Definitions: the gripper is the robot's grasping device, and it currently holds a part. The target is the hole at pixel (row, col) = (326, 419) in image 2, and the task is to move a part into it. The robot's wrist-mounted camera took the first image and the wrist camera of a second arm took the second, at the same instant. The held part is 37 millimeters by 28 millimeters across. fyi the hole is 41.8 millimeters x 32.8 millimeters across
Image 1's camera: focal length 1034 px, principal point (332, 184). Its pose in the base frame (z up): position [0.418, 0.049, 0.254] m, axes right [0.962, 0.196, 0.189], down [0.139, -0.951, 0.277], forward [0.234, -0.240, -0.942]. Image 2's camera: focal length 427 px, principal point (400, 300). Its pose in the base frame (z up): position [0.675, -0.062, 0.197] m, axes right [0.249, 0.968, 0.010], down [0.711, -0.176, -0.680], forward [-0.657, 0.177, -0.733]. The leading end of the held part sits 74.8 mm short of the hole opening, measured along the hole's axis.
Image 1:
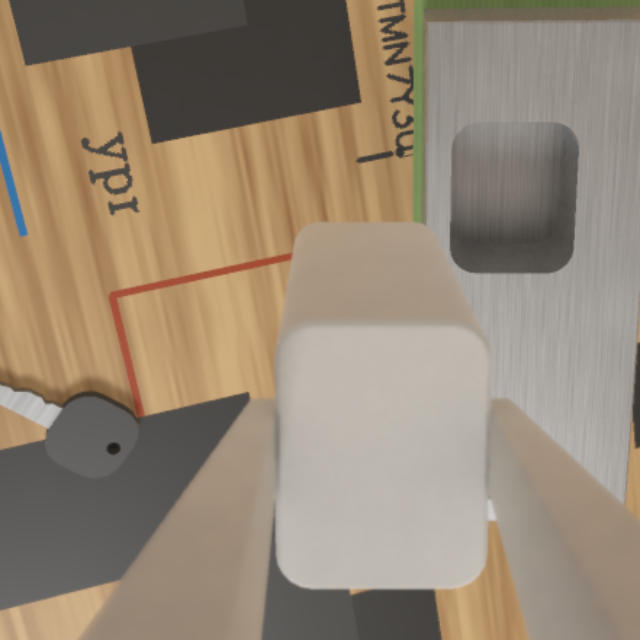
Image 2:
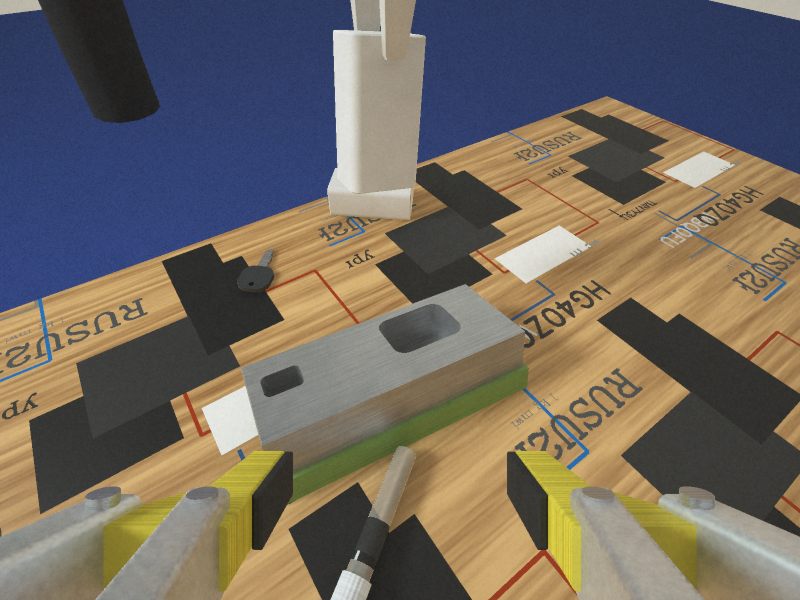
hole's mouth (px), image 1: (513, 199)
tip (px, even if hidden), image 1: (365, 314)
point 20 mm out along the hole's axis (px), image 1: (522, 224)
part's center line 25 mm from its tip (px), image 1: (370, 354)
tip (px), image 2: (376, 182)
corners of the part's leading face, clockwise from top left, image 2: (336, 178), (395, 172), (417, 187), (354, 194)
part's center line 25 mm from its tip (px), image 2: (377, 134)
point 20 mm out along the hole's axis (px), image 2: (416, 298)
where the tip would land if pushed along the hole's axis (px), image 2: (391, 296)
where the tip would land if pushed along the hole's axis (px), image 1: (372, 199)
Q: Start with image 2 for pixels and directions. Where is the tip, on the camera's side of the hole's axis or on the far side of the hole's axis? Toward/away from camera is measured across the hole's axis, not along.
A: far side
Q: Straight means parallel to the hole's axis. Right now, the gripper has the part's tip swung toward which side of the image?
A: Left
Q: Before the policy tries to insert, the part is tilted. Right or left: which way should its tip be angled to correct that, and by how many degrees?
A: Right, 9 degrees
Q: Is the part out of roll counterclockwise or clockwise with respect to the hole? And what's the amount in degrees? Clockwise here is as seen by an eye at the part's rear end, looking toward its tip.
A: 1° clockwise
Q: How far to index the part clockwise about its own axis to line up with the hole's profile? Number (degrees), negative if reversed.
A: -1
